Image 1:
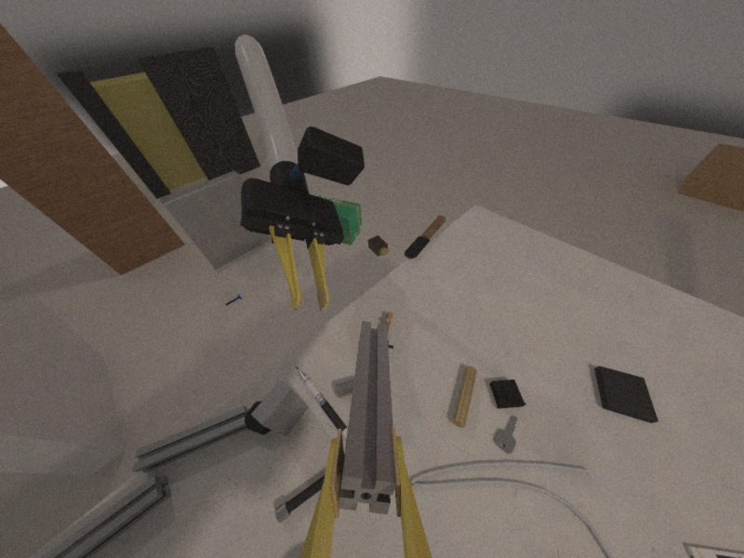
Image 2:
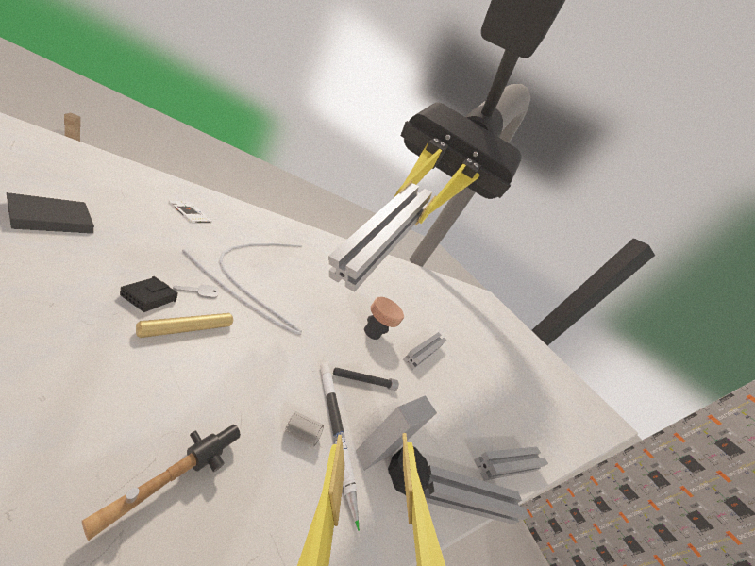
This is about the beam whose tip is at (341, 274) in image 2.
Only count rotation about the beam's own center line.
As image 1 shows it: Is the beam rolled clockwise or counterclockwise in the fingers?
Clockwise
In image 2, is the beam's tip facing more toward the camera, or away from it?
Toward
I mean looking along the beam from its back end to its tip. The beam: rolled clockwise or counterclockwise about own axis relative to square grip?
Clockwise
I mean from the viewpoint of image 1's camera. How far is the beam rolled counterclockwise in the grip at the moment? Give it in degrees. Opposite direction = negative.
-10.6
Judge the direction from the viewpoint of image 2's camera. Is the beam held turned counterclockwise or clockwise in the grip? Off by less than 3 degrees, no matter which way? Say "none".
Counterclockwise
